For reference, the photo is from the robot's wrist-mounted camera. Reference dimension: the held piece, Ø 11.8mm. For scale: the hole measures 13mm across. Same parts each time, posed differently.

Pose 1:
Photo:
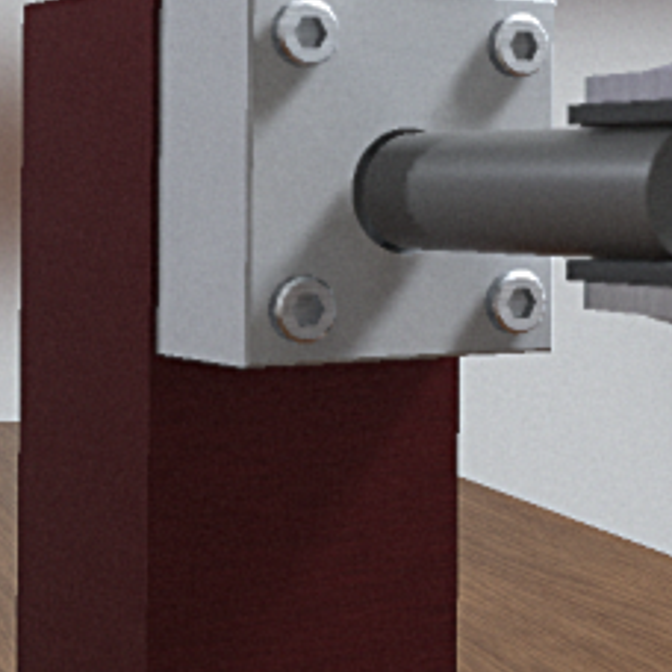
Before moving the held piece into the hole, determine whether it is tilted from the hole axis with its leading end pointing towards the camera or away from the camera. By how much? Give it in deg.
0°
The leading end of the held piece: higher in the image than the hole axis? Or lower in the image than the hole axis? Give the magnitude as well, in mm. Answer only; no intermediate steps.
0.0 mm
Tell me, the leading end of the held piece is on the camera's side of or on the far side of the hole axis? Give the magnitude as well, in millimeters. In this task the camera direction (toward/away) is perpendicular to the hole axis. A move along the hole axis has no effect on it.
0.0 mm
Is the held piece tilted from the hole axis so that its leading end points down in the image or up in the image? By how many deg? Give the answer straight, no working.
0°

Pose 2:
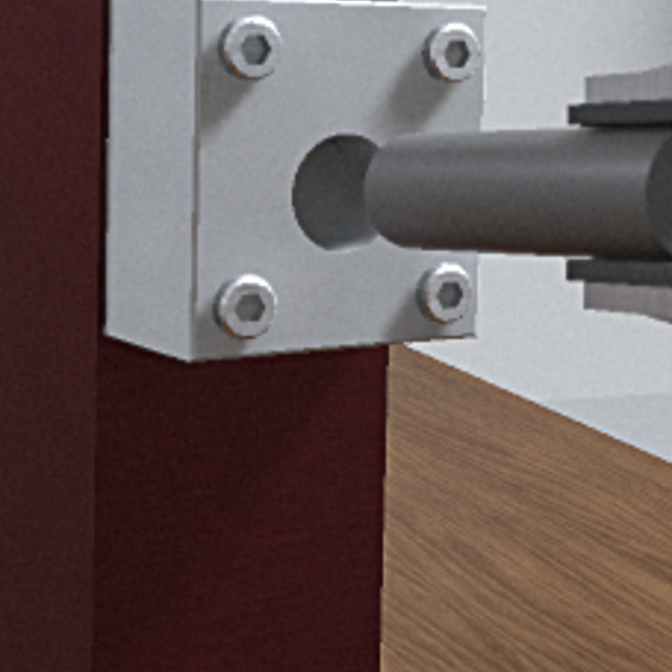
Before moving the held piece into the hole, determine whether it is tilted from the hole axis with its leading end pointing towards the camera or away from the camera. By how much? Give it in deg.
3° away
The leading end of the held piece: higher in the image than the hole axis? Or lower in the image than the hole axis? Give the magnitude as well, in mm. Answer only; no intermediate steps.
1.4 mm higher
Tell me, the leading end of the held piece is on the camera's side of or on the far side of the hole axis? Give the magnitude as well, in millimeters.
2.2 mm to the camera's side
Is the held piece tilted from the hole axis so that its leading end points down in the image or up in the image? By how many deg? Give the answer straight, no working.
4° down

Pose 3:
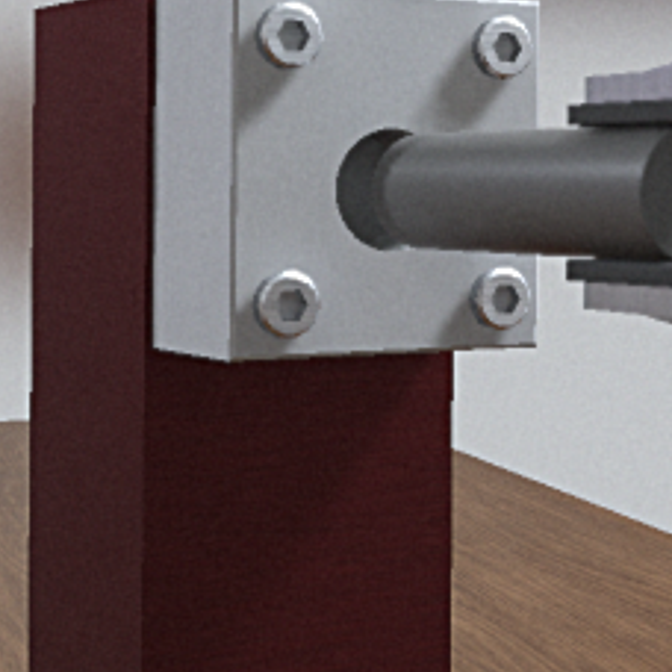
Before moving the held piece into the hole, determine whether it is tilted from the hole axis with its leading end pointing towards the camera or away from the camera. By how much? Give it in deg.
0°
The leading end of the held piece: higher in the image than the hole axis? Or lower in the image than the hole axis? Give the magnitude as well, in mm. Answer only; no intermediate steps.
0.1 mm lower
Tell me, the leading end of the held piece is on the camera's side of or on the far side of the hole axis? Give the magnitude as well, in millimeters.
0.0 mm
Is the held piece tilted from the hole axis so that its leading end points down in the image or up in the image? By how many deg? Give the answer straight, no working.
0°

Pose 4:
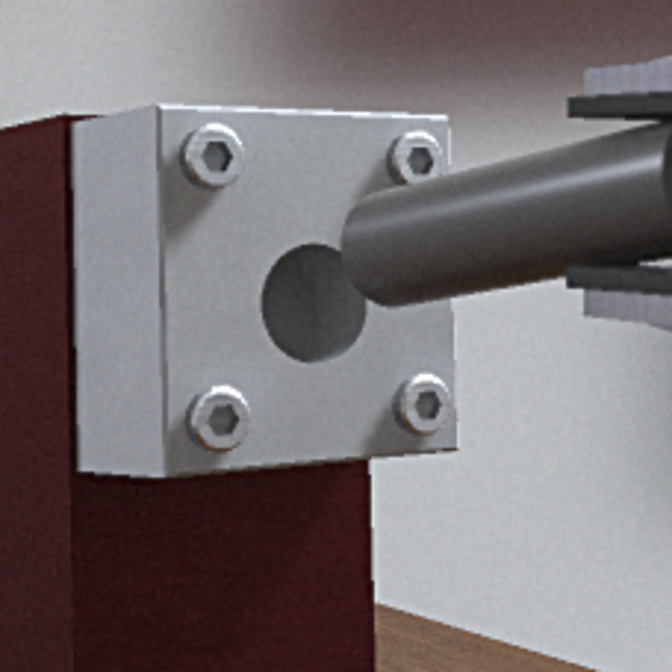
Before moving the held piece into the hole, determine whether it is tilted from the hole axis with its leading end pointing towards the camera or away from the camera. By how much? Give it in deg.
3° towards
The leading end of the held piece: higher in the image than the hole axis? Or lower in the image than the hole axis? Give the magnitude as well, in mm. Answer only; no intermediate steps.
5.1 mm higher
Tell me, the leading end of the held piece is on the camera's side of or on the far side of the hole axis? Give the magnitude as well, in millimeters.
1.5 mm to the camera's side
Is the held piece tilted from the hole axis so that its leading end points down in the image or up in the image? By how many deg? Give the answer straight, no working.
4° down

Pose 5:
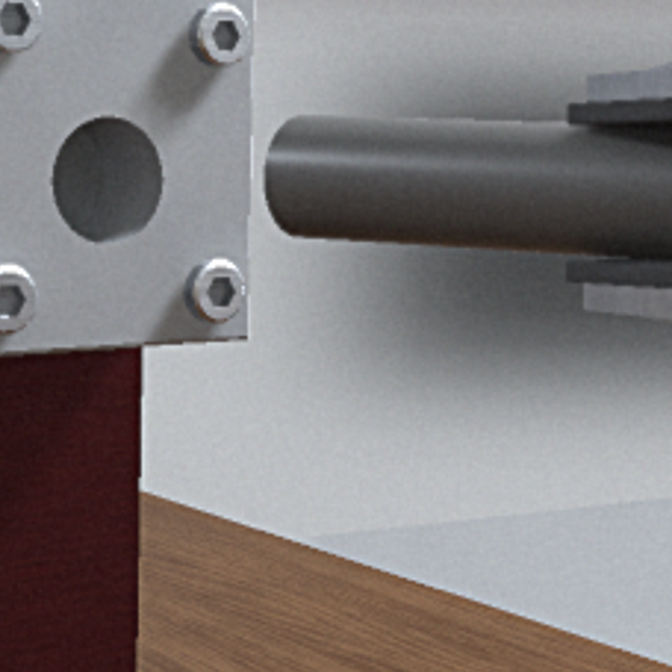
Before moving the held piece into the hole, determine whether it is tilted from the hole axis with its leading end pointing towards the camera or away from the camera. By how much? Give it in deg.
14° towards
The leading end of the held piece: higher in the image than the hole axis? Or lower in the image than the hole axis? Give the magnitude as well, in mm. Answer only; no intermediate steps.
1.0 mm higher
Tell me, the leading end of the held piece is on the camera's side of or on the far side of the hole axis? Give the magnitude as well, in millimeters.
5.1 mm to the far side
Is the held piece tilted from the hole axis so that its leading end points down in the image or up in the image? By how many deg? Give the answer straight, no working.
1° up

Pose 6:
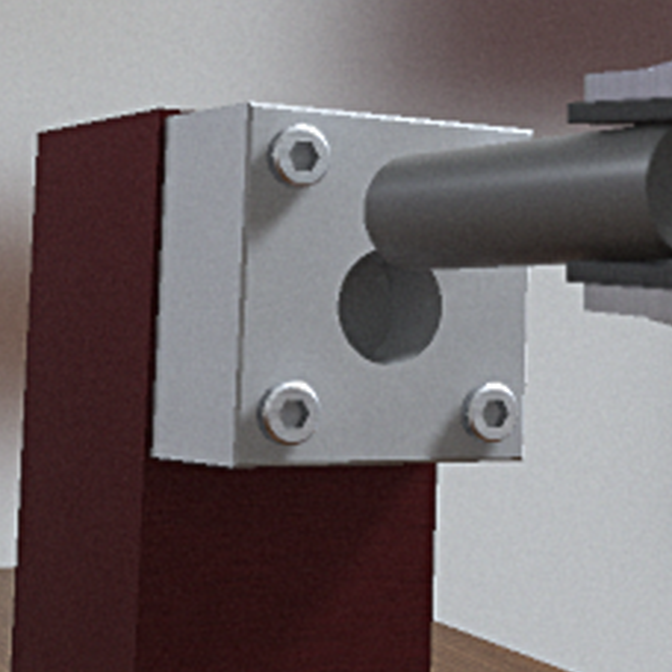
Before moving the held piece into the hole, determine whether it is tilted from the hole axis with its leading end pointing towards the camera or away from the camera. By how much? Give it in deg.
0°
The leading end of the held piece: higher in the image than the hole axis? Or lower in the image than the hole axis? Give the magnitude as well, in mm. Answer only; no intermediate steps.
9.7 mm higher
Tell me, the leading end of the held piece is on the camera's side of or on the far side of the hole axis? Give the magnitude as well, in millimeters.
5.9 mm to the camera's side
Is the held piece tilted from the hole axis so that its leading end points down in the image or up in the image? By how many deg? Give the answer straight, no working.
0°

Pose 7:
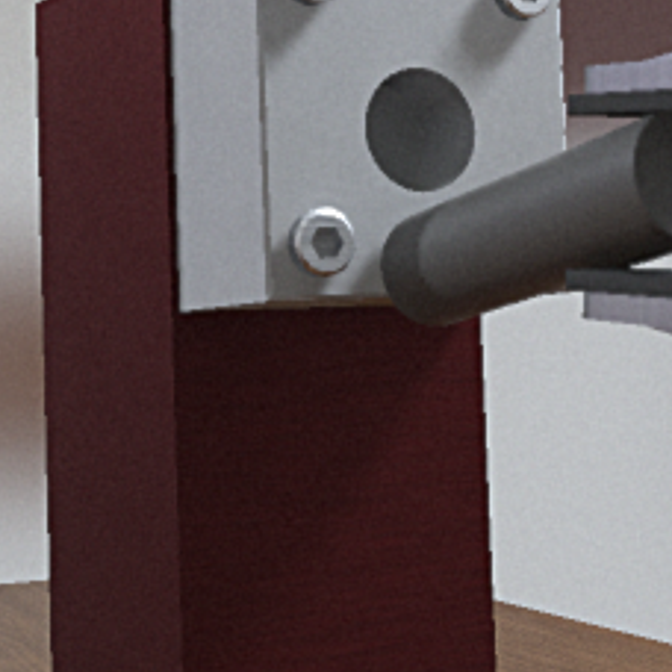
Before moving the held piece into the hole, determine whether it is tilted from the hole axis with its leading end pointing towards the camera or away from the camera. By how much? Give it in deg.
2° away
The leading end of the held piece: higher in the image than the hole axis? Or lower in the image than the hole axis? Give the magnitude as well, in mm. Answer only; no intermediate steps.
14.3 mm lower
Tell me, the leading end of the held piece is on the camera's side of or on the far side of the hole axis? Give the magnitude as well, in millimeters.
2.3 mm to the camera's side
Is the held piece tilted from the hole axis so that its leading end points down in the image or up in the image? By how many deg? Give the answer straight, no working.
6° down
